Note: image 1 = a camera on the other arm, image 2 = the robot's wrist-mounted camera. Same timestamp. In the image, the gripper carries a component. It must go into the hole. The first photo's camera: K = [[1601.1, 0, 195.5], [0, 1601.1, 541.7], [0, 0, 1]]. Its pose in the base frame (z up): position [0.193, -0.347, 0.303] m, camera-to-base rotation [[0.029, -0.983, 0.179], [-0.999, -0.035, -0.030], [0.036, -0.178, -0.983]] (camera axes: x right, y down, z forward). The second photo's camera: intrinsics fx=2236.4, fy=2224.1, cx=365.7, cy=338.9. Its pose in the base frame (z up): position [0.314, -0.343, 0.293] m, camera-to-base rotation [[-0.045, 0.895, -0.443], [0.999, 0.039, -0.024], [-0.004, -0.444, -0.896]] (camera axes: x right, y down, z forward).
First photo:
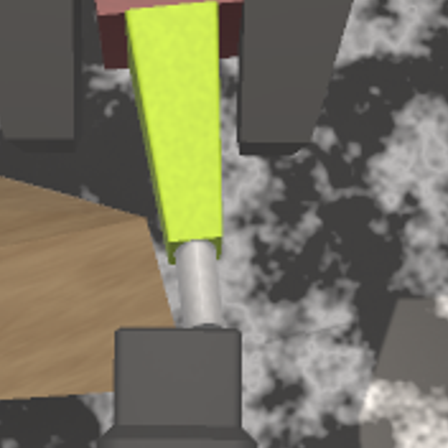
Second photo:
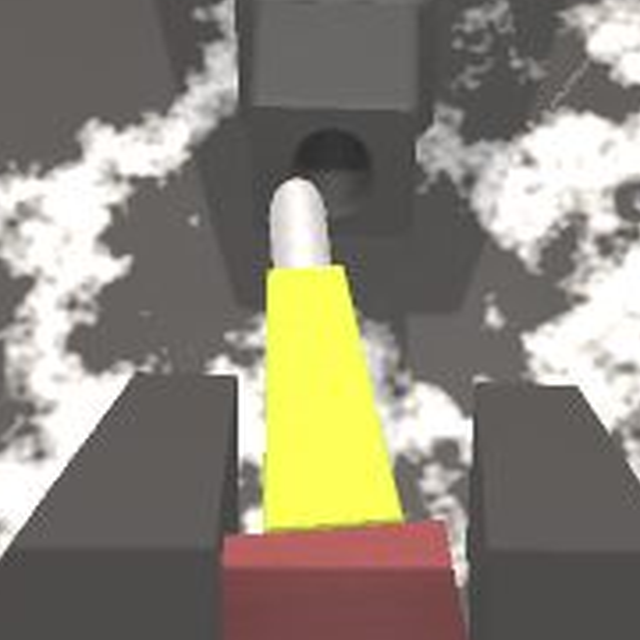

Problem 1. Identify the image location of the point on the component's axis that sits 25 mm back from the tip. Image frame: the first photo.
[175, 69]
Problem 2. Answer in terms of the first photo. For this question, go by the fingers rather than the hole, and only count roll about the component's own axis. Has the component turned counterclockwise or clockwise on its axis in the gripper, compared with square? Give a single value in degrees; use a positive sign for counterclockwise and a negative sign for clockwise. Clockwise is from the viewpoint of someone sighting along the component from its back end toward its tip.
0
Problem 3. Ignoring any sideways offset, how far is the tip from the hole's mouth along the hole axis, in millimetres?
2 mm
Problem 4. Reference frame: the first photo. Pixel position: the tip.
[204, 332]
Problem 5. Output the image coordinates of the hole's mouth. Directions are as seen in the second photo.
[332, 174]
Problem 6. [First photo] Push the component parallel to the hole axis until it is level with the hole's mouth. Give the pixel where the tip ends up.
[203, 351]
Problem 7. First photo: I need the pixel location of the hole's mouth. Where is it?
[178, 345]
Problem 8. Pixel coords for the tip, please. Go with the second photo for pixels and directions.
[296, 213]
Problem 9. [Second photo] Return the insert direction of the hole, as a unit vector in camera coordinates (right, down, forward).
[0.02, -0.85, 0.52]
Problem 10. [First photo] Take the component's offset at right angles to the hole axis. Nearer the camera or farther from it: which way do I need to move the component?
Nearer the camera.
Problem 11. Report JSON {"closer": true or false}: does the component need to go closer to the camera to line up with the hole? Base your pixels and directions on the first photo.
{"closer": true}
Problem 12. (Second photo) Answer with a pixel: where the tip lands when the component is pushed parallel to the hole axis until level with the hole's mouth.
[297, 191]
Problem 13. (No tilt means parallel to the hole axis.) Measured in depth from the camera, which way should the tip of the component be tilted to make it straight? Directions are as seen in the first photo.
Toward the camera
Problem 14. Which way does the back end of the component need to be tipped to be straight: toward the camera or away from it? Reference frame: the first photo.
The back end needs to be tipped away from the camera.
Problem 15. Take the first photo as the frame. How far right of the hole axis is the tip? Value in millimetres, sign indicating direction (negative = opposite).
+2
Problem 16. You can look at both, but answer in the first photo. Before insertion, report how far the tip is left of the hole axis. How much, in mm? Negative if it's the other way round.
-2
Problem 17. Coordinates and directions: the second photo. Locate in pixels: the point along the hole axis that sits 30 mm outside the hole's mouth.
[316, 574]
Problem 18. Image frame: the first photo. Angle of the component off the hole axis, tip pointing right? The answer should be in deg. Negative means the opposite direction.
+7
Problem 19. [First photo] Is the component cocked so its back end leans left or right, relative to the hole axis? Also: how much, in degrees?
left, 7°
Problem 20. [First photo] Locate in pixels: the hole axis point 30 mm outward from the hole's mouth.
[182, 27]
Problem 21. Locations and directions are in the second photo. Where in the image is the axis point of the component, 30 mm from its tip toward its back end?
[335, 608]
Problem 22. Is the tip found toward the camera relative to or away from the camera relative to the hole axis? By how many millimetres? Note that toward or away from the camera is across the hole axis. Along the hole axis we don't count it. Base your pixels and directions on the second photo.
away, 2 mm
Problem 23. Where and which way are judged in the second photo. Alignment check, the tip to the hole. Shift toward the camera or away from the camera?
toward
